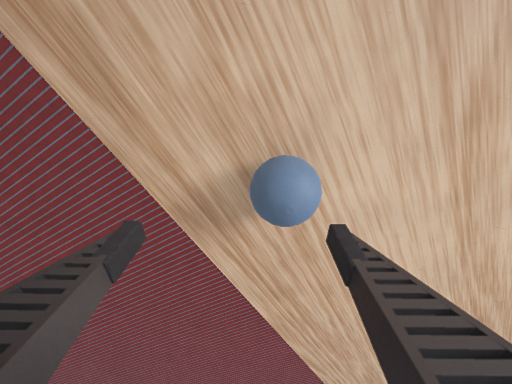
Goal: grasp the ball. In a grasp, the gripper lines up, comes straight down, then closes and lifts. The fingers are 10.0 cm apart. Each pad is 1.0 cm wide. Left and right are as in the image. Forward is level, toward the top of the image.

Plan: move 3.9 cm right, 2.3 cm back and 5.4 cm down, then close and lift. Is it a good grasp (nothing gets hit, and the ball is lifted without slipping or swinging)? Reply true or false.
false
